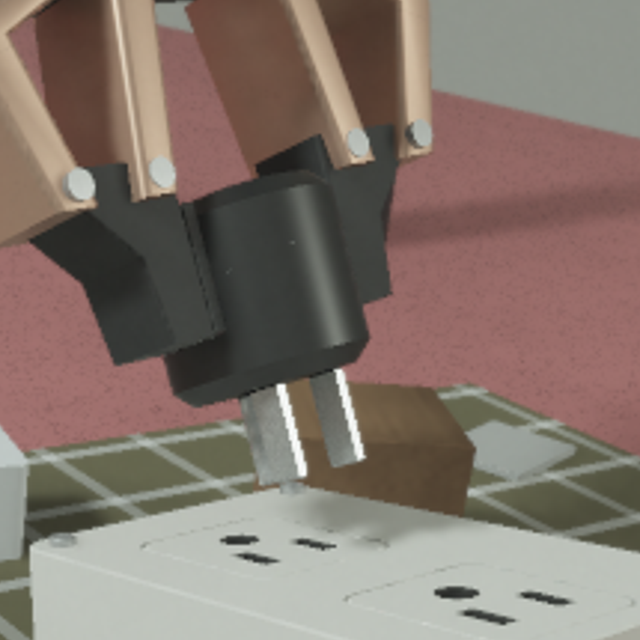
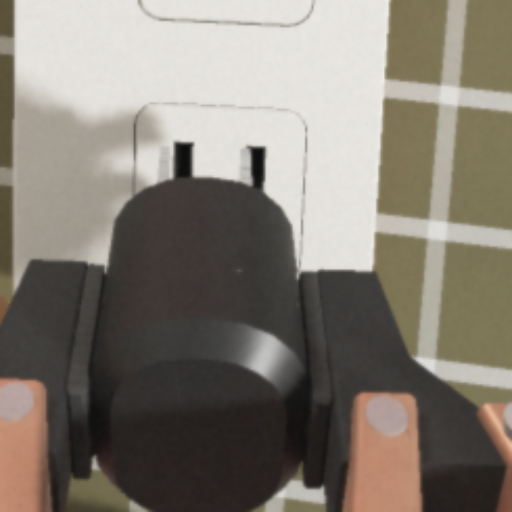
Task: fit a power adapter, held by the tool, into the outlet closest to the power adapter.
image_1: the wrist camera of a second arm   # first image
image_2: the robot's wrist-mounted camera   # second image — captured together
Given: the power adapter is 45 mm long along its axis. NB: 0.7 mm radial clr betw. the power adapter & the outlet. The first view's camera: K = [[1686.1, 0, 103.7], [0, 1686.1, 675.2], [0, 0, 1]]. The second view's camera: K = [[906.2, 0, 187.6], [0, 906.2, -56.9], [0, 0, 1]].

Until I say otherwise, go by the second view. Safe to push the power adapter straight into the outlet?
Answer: Not yet. Swing the power adapter's rear end 5° to the left and 17° nearer to the camera, pivoting on its tip. Move the power adapter 2.5 mm to the right and 6.3 mm further from the camera. Then slide it straight in.
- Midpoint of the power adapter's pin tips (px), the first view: (298, 477)
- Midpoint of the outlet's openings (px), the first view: (263, 545)
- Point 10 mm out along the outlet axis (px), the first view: (262, 486)
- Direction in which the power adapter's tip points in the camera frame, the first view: [0.27, 0.96, 0.11]
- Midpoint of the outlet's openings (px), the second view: (217, 194)
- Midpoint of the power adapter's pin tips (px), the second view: (204, 186)
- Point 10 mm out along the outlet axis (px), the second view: (214, 219)
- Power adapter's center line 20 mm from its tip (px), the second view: (201, 280)
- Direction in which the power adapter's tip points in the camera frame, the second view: [0.03, -0.43, 0.90]
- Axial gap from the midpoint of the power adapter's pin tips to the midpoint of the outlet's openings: 12.1 mm
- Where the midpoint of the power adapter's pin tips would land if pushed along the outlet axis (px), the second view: (208, 158)
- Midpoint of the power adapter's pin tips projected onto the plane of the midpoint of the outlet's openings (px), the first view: (299, 550)
